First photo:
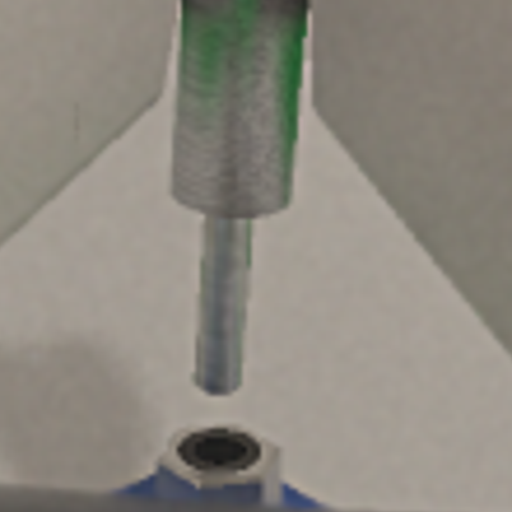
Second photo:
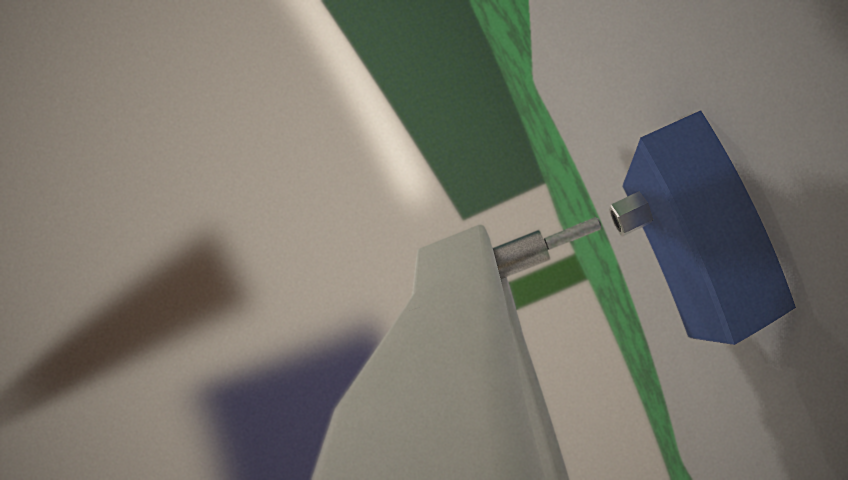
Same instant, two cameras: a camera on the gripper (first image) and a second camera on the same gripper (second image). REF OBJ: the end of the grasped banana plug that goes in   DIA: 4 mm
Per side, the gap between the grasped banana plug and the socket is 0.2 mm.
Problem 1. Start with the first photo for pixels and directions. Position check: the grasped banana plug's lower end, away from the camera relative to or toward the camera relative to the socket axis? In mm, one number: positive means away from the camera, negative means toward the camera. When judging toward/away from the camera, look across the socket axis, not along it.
+3
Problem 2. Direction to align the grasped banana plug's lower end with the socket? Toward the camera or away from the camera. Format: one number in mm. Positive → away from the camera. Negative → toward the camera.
-3
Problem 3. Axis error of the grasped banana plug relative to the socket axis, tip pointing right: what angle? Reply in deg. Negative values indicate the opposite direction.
-2.6
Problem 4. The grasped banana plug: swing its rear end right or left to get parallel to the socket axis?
Left
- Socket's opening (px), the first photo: [219, 450]
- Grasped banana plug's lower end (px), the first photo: [217, 387]
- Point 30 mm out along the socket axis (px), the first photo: [224, 116]
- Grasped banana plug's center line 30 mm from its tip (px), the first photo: [241, 51]
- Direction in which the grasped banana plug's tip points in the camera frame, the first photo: [-0.11, 0.97, 0.24]
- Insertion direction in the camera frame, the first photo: [-0.07, 0.97, 0.24]
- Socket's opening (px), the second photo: [615, 221]
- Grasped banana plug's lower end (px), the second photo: [599, 222]
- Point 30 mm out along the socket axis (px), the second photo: [523, 262]
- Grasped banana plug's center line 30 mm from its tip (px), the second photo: [507, 259]
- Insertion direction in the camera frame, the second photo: [0.89, -0.40, -0.24]
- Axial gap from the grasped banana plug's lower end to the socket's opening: 4 mm
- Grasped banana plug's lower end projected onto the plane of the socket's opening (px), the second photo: [611, 216]
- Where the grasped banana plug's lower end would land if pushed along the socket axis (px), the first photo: [217, 430]
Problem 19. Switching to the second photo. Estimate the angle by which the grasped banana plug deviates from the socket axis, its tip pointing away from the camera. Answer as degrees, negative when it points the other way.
+1.5
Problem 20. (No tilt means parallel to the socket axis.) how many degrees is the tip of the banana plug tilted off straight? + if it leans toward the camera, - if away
-1.5°
